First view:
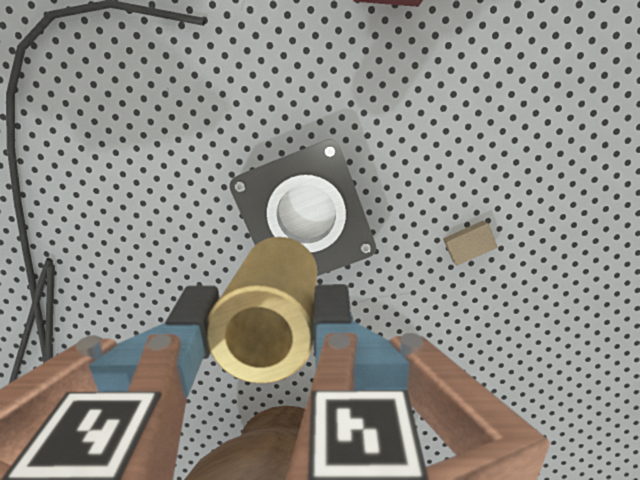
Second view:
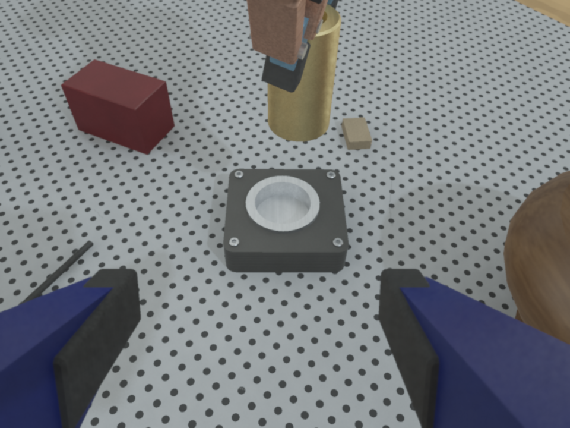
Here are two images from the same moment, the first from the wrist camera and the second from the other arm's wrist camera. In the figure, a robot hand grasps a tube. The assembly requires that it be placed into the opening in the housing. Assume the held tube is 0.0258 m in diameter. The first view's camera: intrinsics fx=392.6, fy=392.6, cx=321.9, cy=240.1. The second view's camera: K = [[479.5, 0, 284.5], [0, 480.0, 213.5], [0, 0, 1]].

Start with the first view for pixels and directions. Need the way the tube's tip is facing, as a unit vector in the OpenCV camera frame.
[0.01, -0.26, 0.97]

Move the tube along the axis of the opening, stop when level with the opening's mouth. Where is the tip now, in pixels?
x=294, y=230

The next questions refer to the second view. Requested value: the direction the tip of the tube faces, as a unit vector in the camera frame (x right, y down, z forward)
[-0.02, 0.65, 0.76]

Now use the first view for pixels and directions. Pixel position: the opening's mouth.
x=306, y=214

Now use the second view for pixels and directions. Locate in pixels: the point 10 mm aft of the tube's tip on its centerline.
x=299, y=101

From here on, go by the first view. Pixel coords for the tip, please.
x=280, y=272

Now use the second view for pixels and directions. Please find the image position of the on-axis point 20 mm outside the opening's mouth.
x=283, y=175

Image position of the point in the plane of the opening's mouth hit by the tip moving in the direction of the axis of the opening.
x=293, y=214

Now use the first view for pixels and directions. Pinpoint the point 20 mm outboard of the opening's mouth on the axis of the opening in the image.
x=304, y=223

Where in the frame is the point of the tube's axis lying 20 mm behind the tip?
x=273, y=294

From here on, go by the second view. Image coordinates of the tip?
x=298, y=121

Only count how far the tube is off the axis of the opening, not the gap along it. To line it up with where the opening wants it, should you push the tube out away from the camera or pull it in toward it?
Push out

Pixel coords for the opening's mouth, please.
x=282, y=202
